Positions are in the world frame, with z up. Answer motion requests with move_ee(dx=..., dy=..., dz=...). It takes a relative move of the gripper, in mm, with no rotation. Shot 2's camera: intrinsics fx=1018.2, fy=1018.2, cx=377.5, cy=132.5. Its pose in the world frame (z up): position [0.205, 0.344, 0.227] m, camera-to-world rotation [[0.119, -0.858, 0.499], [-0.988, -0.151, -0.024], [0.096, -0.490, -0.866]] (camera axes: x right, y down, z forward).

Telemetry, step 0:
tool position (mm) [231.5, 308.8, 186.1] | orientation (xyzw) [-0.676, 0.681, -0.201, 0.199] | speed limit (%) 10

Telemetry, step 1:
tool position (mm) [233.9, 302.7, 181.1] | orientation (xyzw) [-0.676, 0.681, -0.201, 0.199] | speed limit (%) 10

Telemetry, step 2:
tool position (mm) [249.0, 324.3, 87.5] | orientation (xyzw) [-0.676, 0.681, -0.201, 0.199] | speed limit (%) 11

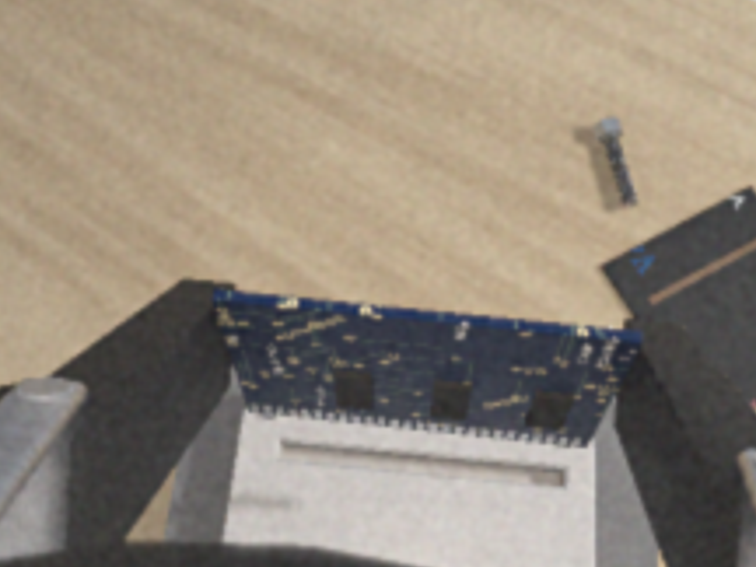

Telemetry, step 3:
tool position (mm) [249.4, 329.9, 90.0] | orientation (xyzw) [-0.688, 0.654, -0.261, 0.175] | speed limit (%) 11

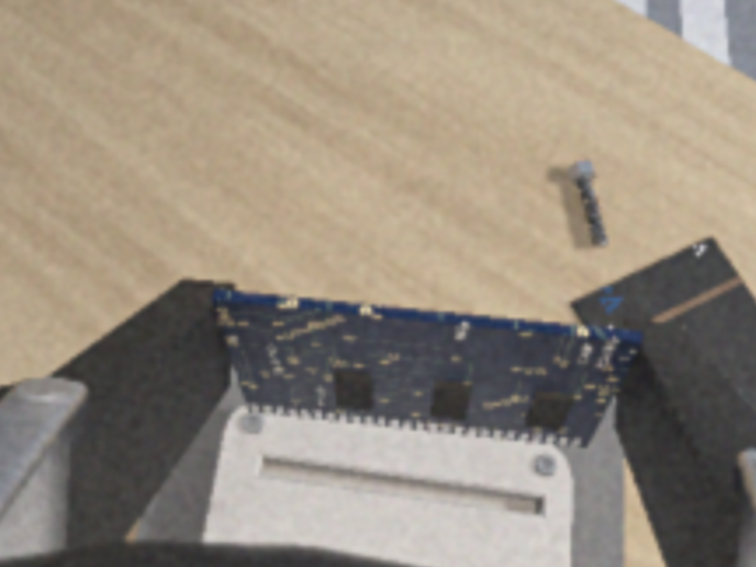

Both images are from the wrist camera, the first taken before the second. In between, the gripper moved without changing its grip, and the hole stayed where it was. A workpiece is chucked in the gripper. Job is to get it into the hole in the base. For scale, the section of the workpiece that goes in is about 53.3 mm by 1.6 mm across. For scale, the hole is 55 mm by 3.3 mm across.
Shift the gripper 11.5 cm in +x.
move_ee(dx=115.0, dy=0.0, dz=0.0)
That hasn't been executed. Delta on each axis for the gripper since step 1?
[15.5, 27.2, -91.1]
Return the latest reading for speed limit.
11%
